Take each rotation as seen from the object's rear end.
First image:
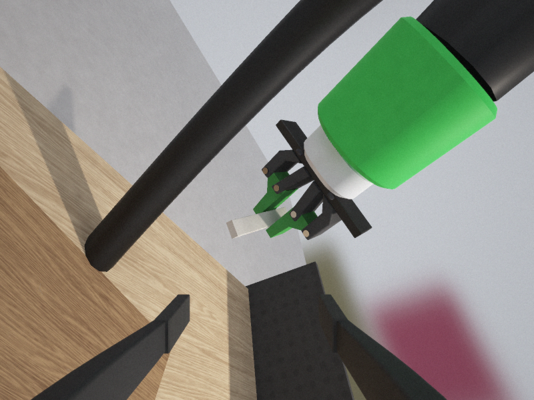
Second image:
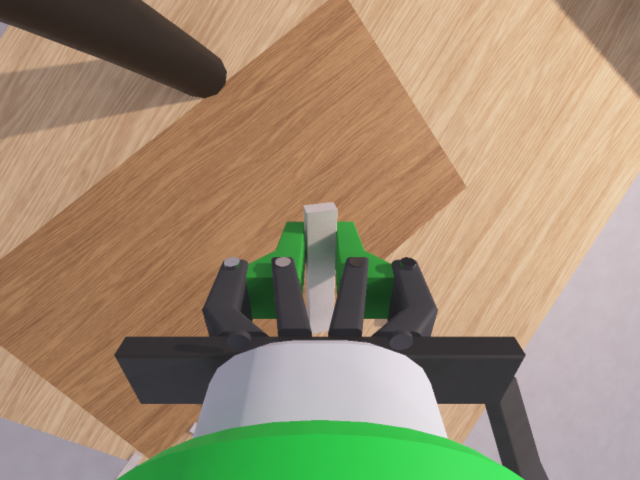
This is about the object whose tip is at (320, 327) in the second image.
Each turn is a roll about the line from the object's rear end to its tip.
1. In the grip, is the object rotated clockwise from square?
No
